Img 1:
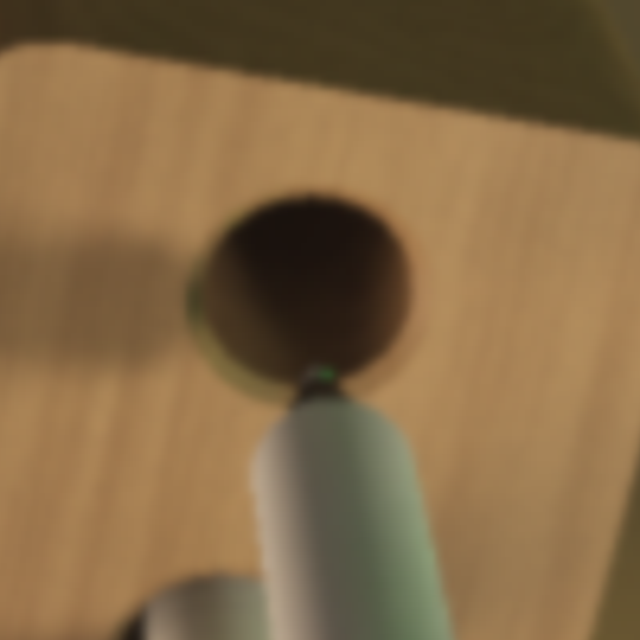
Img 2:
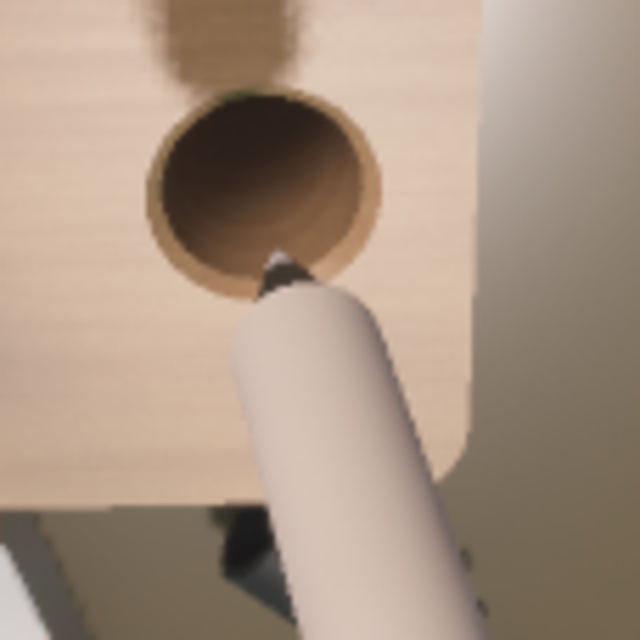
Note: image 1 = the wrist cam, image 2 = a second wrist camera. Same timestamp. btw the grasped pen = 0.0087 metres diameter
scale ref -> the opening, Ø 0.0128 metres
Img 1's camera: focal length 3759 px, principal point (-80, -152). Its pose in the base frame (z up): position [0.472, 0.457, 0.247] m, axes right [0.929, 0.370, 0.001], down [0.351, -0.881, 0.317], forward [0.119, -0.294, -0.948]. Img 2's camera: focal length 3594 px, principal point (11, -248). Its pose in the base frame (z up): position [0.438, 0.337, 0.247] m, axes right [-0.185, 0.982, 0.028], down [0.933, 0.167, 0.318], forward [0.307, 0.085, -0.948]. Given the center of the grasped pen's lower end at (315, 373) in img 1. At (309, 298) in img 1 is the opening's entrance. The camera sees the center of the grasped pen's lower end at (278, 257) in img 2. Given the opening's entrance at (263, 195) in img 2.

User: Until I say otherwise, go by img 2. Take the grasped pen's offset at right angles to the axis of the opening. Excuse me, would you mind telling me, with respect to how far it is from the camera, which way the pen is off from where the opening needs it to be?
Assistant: Too near the camera
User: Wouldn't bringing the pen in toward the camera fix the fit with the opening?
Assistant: No
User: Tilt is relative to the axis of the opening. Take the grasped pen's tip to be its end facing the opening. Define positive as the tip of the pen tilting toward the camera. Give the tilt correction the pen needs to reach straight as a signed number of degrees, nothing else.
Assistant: 2
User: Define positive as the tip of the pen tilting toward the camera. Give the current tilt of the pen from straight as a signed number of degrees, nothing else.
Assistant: -2
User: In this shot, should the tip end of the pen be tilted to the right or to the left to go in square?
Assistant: It should be tilted to the right.
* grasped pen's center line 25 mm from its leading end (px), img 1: (351, 578)
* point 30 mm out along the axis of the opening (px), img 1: (366, 546)
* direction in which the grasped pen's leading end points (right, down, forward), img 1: [0.03, -0.28, 0.96]
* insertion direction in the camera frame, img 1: [0.00, -0.32, 0.95]
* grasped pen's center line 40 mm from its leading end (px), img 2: (382, 597)
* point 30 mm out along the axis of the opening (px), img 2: (315, 433)
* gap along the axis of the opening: 10.0 mm
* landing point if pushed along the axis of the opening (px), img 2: (262, 185)
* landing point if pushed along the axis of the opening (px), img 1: (298, 298)
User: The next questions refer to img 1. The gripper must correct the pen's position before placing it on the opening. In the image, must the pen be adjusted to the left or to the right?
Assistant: To the right
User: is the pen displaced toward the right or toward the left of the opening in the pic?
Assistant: toward the left
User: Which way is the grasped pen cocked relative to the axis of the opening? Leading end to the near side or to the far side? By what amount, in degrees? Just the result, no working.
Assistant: far side, 2°
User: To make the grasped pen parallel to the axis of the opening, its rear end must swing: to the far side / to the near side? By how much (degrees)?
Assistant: far side, 2°
